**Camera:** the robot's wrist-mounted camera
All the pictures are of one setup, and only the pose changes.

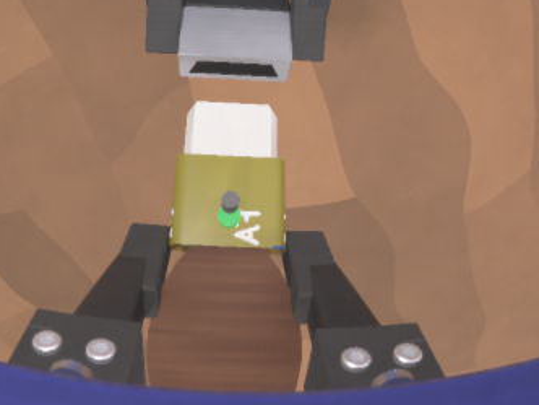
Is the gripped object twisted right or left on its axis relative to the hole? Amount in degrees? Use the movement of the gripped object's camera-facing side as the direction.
0.0°
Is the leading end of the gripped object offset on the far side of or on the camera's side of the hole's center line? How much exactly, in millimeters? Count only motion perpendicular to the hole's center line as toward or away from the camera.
0.0 mm
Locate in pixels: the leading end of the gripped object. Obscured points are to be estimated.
(232, 107)
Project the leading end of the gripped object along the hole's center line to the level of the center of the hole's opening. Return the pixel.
(234, 68)

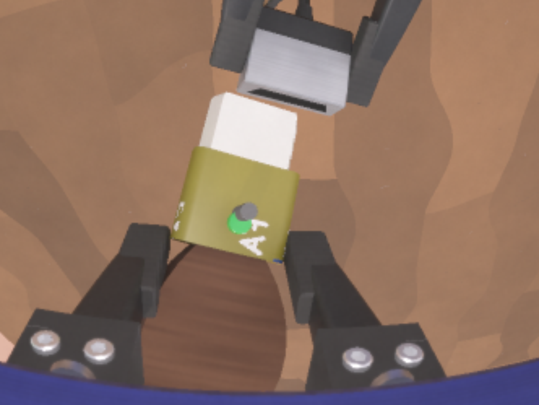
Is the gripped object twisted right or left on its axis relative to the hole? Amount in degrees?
Right, 1.9°
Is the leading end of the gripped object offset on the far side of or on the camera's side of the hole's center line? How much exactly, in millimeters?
Camera's side, 15.5 mm
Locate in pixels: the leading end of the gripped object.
(259, 105)
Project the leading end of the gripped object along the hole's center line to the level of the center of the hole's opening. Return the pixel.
(264, 75)

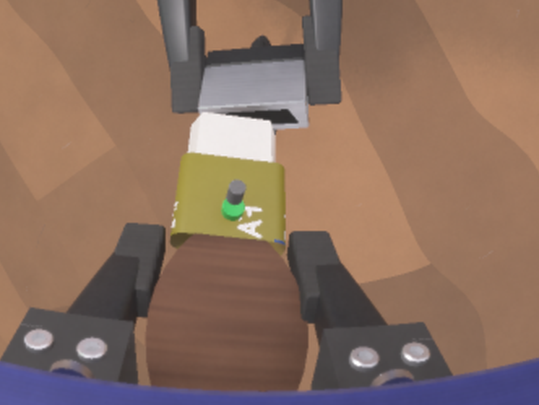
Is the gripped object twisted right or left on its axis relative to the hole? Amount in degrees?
Right, 18.9°
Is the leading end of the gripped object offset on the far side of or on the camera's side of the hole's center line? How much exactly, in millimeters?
Camera's side, 1.6 mm
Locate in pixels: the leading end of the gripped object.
(235, 122)
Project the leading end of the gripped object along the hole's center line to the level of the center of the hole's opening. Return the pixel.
(235, 113)

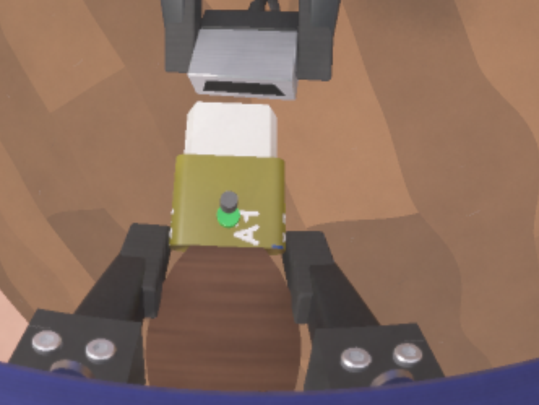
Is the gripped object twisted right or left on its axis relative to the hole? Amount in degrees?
Right, 12.2°
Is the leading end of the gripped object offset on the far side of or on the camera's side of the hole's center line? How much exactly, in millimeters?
Camera's side, 8.3 mm
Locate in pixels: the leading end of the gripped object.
(232, 107)
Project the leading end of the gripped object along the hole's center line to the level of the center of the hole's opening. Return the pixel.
(239, 72)

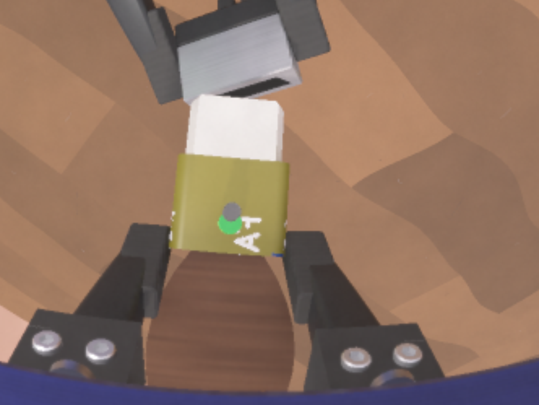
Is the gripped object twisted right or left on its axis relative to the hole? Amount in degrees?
Right, 22.9°
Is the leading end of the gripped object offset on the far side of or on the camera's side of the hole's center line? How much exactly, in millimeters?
Camera's side, 6.1 mm
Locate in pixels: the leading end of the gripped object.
(238, 101)
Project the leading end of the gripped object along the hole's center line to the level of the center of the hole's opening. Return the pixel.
(235, 83)

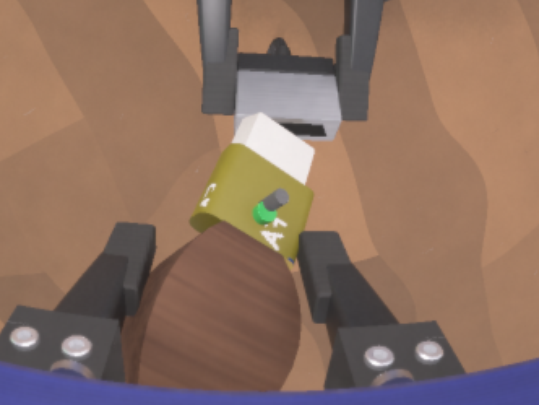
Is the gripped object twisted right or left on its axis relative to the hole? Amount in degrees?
Right, 25.8°
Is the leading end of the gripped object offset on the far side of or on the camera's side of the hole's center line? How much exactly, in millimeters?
Camera's side, 3.1 mm
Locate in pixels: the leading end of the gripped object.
(282, 135)
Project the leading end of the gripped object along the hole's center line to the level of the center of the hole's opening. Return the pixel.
(282, 123)
